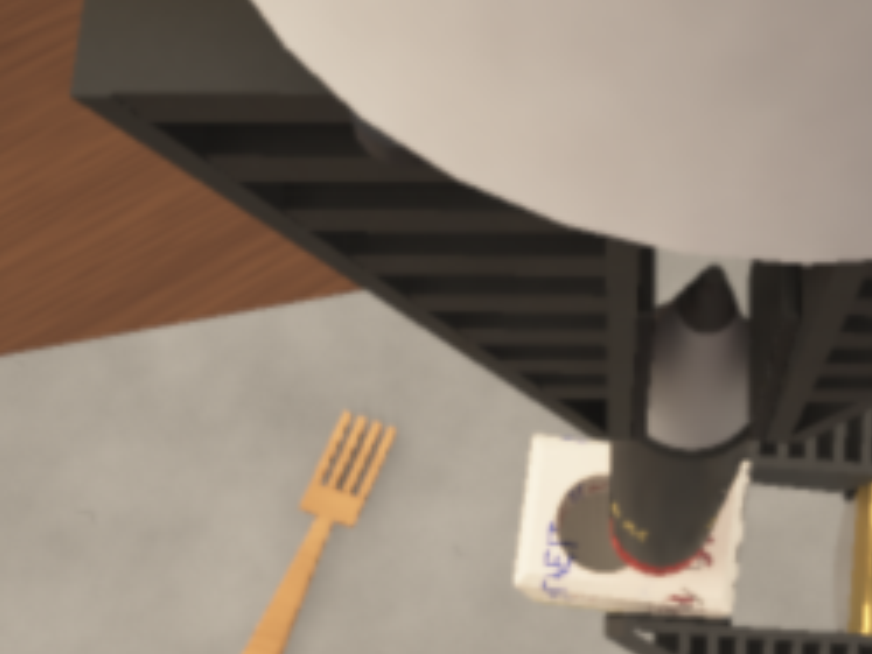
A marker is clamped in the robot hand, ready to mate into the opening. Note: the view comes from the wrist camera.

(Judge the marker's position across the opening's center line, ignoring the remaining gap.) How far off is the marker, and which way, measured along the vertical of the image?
1 mm toward the bottom

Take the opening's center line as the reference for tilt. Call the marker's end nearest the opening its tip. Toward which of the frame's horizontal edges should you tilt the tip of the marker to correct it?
Toward the top edge

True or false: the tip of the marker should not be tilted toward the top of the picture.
False

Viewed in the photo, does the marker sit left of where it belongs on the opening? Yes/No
No

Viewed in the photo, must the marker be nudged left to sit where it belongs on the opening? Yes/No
Yes
